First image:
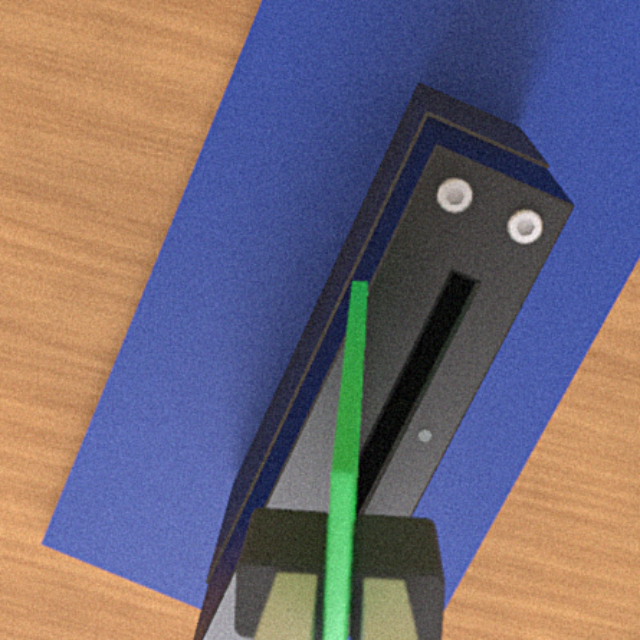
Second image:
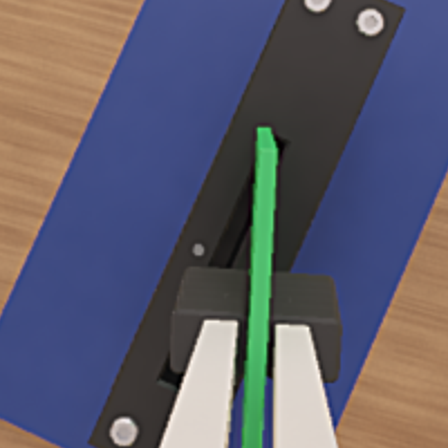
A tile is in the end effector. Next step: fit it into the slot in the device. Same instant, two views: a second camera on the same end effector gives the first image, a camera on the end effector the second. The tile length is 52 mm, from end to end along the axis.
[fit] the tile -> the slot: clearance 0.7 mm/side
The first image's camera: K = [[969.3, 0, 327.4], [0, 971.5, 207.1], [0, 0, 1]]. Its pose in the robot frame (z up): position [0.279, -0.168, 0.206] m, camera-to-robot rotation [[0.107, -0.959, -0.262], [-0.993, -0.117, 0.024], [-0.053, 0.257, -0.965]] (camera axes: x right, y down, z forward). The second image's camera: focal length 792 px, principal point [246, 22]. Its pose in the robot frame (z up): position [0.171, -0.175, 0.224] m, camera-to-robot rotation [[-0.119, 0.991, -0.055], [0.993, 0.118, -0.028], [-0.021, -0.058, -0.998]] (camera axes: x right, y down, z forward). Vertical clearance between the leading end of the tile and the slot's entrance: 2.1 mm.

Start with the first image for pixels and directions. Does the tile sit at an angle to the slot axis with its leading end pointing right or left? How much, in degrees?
1 degree right
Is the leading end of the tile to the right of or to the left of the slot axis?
left
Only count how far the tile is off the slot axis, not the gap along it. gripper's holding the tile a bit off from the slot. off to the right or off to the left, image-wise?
to the left
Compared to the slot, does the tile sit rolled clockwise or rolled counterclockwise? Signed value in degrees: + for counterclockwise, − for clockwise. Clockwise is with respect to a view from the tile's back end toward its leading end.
21
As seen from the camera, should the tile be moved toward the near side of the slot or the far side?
near
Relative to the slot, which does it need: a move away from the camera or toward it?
toward
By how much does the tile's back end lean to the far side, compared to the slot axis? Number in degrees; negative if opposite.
1
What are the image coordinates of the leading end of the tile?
[352, 433]
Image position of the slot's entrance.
[393, 421]
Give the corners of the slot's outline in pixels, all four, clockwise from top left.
[453, 273], [476, 283], [338, 555], [317, 547]
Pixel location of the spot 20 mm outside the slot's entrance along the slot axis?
[395, 490]
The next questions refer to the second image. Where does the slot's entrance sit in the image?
[223, 261]
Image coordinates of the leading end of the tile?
[256, 259]
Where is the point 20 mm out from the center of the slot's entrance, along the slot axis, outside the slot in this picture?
[217, 290]
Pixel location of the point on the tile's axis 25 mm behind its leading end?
[257, 293]
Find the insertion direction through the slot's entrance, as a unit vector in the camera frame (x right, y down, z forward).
[0.02, 0.06, 1.00]
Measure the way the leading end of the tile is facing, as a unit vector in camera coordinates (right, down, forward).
[0.01, 0.08, 1.00]
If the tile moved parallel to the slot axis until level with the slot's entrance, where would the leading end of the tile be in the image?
[256, 256]
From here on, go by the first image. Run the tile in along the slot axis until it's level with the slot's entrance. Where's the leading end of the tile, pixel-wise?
[352, 426]
